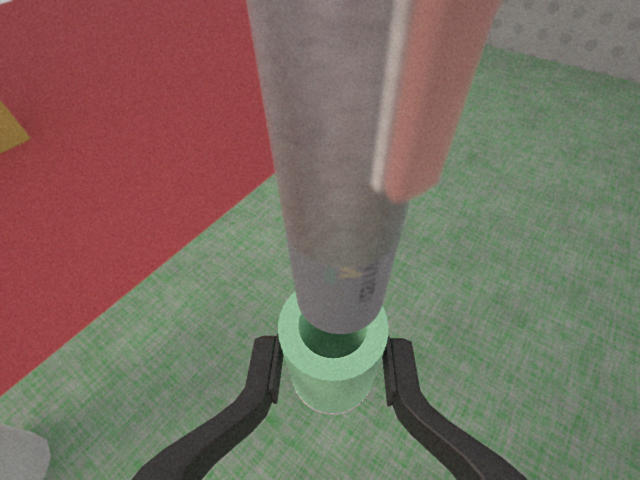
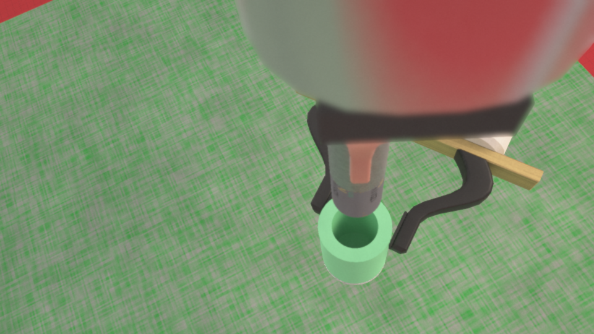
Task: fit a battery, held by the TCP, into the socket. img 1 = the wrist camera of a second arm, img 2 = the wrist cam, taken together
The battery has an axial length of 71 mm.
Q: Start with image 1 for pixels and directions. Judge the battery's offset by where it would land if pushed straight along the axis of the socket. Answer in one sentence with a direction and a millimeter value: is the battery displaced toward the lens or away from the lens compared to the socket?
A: It is displaced 4.3 mm toward the lens.
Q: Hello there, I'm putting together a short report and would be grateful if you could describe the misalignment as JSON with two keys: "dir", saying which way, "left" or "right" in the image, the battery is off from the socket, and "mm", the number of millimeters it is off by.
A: {"dir": "right", "mm": 1.6}
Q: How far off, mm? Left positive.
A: -1.6 mm
